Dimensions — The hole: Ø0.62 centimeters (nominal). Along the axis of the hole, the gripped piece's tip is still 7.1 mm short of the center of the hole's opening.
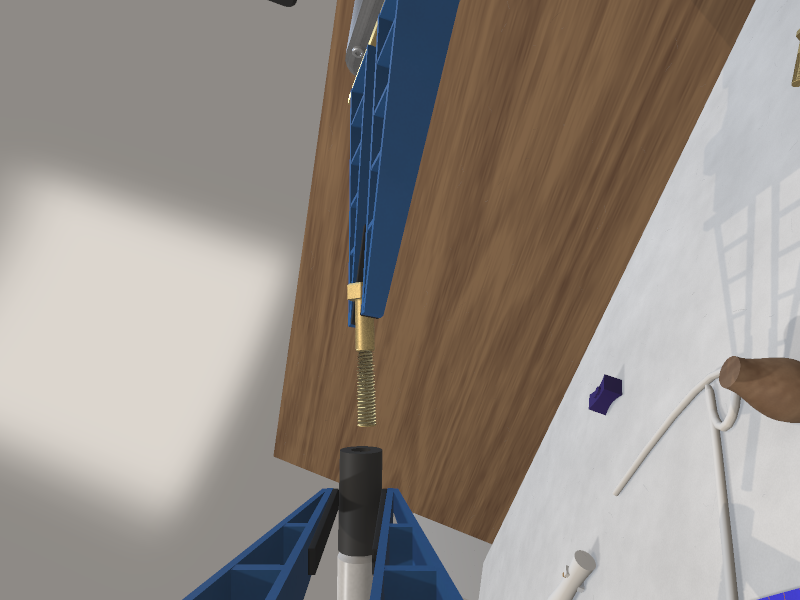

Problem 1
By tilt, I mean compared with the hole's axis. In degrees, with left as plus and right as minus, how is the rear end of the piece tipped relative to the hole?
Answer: +2°
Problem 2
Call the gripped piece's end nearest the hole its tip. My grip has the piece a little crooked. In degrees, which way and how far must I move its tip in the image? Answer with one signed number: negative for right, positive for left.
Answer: 2°
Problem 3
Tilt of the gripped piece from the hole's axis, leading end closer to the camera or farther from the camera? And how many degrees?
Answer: Farther, 1°
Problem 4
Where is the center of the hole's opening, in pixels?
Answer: (361, 449)
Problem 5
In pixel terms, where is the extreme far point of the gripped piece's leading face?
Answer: (366, 424)
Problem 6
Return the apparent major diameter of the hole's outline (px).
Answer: 21 px
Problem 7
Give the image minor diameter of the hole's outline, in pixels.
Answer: 4 px
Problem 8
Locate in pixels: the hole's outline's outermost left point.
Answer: (350, 449)
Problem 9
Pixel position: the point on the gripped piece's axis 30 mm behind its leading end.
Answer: (364, 326)
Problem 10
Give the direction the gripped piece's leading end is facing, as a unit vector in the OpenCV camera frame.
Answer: [0.03, 0.99, -0.12]
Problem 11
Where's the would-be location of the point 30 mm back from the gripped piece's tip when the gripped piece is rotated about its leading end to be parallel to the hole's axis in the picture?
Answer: (368, 326)
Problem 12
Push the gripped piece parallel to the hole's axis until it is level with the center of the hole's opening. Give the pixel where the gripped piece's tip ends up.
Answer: (366, 450)
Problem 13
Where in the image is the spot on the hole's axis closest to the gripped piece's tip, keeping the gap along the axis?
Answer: (361, 425)
